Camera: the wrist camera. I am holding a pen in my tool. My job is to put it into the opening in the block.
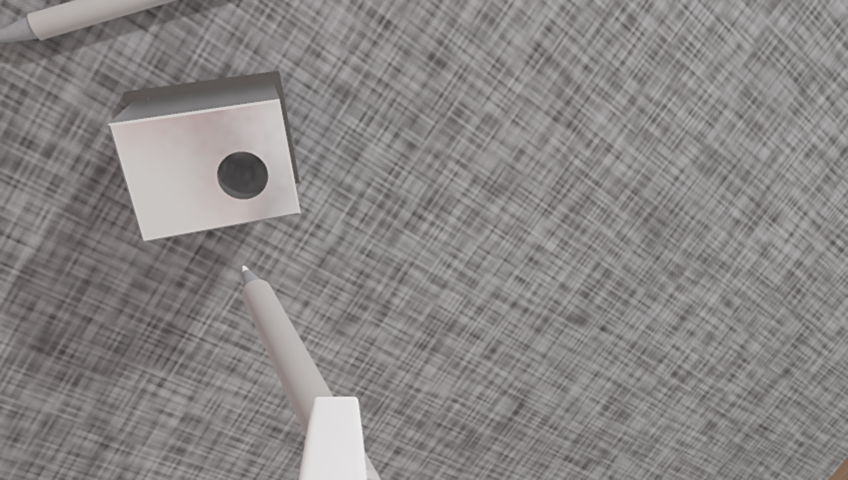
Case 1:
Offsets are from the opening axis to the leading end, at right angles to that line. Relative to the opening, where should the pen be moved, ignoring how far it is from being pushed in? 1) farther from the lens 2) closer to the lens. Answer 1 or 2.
2
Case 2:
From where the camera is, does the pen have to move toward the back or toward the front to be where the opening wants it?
front
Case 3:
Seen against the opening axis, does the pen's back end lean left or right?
Right
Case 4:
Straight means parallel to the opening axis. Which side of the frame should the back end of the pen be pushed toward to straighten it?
Left
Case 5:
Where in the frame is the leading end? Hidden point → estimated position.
(243, 267)
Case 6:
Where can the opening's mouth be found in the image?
(242, 175)
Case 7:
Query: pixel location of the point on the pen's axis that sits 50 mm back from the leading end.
(278, 335)
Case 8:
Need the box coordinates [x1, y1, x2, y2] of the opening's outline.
[217, 151, 268, 199]
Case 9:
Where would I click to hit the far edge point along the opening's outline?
(242, 199)
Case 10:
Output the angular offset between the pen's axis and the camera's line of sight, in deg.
24°
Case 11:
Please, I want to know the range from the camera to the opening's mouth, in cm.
21.1 cm
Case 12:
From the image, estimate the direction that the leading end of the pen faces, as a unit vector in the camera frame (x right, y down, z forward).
[-0.43, -0.32, 0.85]
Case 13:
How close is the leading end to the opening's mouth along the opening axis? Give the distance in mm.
Can't tell exactly from nearly end-on: probably 0 to 8 mm. A side view would settle it.
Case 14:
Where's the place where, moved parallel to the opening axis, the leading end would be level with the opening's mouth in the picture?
(243, 265)
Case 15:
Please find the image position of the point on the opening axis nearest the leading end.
(242, 177)
